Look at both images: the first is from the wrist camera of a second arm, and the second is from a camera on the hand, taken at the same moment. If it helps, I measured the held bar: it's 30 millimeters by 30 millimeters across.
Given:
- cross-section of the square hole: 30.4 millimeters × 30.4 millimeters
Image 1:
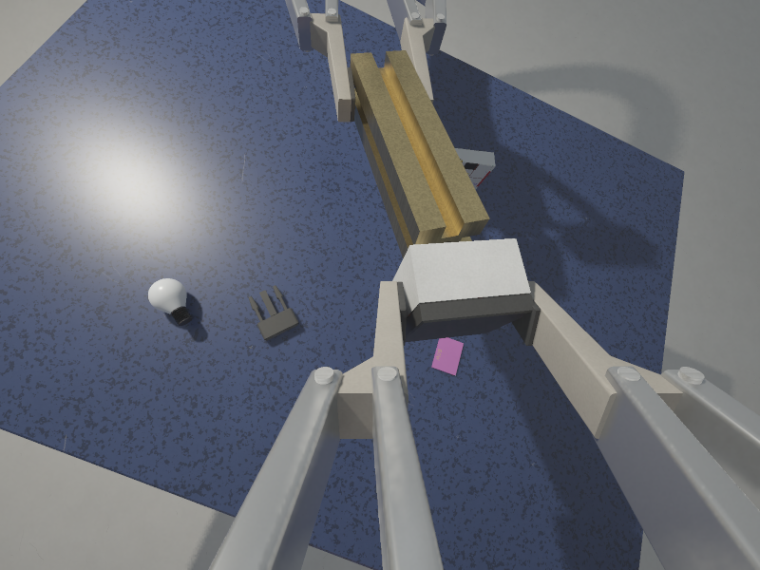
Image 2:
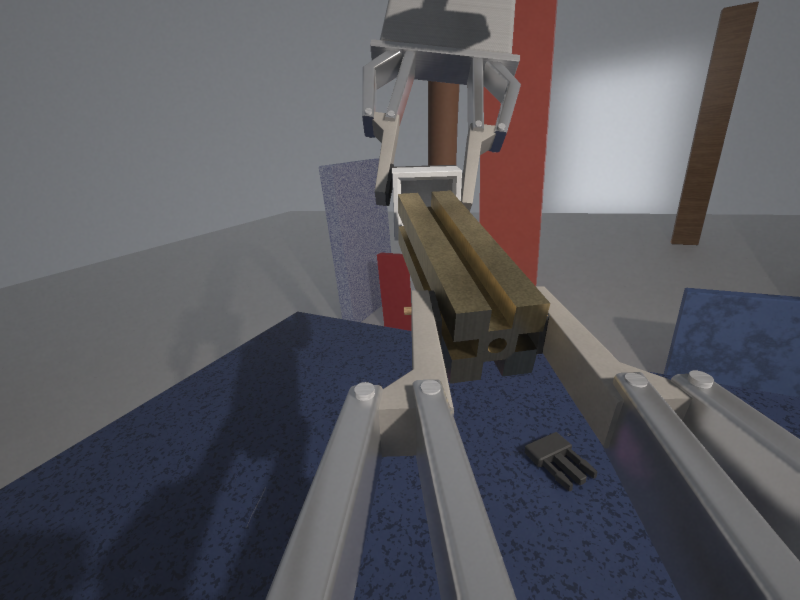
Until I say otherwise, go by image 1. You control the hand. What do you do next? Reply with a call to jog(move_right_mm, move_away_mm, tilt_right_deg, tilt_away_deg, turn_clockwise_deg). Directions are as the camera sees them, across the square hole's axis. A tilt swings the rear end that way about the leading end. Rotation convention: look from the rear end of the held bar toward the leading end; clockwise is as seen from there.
jog(-0.8, -4.8, 10, -4, 0)
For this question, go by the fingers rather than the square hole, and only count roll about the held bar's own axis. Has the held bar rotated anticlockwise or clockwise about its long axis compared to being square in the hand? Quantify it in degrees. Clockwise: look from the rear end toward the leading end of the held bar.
Clockwise, 0.5°
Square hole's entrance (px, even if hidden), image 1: [446, 262]
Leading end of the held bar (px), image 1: [445, 245]
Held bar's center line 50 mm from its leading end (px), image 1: [409, 160]
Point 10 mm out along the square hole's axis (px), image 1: [442, 240]
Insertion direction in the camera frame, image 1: [0.13, 0.94, -0.31]
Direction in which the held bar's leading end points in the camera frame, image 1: [0.27, 0.88, -0.40]
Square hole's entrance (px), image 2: [426, 207]
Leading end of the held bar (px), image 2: [424, 218]
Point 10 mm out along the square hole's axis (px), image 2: [428, 210]
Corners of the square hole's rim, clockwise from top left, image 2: [400, 181], [453, 179], [451, 231], [402, 232]
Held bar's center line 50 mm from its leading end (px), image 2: [447, 258]
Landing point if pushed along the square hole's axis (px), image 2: [422, 214]
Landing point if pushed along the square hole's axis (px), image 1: [449, 266]
